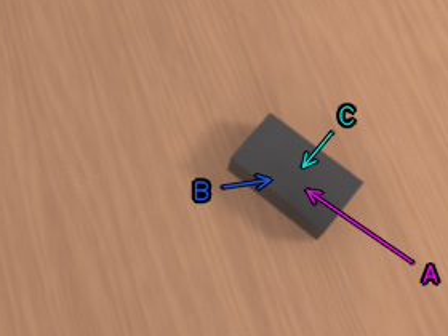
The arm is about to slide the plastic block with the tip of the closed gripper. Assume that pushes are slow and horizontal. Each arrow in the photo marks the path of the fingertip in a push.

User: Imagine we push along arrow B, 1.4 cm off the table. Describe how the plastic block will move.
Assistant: It slides, and turns clockwise by about 10° (seen from above).
